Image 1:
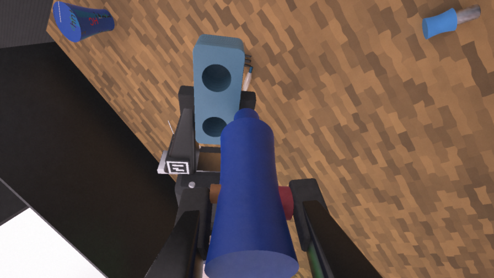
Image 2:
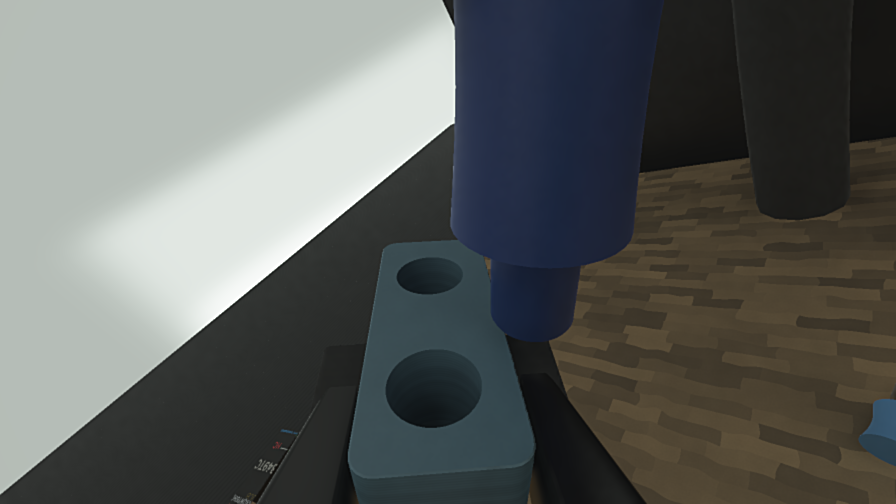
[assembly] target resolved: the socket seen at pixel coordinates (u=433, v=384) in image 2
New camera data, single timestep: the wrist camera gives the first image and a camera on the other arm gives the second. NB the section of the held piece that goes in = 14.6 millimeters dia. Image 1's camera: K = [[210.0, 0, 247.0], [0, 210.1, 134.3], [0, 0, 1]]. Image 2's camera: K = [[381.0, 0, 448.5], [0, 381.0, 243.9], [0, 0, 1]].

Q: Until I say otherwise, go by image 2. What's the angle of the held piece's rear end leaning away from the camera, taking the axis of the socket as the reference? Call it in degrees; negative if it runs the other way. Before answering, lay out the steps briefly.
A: Tip at (530,314)
30 mm back along its center line: (542,150)
If it were straight, that would be at (548,149)
The difference has a component of 1.6 px towards the camera
At about 2.1 px/mm, that's 1.6 / 2.1 = 0.8 mm
Its rear end leans asin(0.8 / 30) = 2° that way, so its tip points away from the camera
So: -2

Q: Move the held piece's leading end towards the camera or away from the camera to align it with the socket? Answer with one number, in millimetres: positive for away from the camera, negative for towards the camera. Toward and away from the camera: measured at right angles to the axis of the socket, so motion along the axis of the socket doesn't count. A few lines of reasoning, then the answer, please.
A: Image 2: tip at (530,314), socket at (433,384)
Image 1: tip at (246,118), socket at (214,127)
Let g be the gap along the axis, d the offset away from image 2's camera, and s the offset to the right in image 2
s ≈ 15.9 mm
In image 2 it looks 10.5 mm out along the axis: 0.65 g + 0.74 d - 0.14 s = 10.5
In image 1 it looks -7.2 mm out along the axis: 0.59 g - 0.8 d + 0.09 s = -7.2
Solving: g = 4.0 mm, d = 13.7 mm
So: -13.7

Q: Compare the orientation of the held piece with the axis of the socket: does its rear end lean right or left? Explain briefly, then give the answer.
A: Tip at (530,314)
30 mm back along its center line: (542,150)
If it were straight, that would be at (548,149)
The difference has a component of 6.2 px left
At about 7.21 px/mm, that's 6.2 / 7.21 = 0.9 mm
Its rear end leans asin(0.9 / 30) = 2° that way, so its tip points right
So: left
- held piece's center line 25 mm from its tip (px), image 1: (247,147)
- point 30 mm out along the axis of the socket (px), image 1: (211,162)
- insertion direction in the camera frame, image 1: [-0.06, -0.61, 0.79]
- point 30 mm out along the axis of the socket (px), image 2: (423,212)
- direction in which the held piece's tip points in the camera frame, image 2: [0.05, 0.86, 0.51]
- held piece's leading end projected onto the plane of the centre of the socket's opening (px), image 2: (529,330)
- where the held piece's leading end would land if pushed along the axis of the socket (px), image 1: (246,114)
